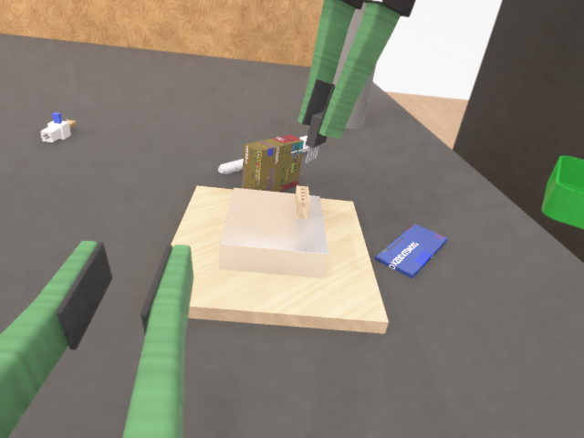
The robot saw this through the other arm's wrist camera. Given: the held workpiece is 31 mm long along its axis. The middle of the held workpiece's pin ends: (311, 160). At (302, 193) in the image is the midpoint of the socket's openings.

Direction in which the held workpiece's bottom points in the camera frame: [-0.23, 0.86, 0.46]
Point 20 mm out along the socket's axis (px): (307, 166)
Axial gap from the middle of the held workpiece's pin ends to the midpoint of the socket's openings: 20 mm
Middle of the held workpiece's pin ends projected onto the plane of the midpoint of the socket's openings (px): (306, 187)

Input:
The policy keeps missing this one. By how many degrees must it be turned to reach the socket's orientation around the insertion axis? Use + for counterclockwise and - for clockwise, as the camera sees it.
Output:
27°

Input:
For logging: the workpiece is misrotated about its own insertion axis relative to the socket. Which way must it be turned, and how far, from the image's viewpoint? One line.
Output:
counterclockwise 27 degrees

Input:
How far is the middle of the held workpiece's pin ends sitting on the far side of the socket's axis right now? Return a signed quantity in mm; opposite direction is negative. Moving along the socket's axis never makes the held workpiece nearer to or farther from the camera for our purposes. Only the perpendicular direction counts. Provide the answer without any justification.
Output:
+11

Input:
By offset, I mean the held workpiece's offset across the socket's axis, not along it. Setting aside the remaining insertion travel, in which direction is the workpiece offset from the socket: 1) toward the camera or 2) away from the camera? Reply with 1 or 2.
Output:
2

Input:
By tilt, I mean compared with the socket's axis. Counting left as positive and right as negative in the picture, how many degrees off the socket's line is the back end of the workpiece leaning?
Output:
-7°

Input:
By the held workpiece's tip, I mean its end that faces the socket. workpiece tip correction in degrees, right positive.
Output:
7

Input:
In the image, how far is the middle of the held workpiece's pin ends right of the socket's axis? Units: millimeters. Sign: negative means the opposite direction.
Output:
+2

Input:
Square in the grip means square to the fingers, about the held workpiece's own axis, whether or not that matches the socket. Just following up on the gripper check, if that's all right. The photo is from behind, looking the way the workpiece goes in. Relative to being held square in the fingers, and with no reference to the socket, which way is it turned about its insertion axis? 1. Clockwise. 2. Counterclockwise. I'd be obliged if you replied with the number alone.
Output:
2

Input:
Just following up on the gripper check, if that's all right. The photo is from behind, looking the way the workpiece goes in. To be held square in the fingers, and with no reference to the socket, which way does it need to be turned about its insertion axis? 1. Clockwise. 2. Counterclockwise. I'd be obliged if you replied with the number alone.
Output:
1
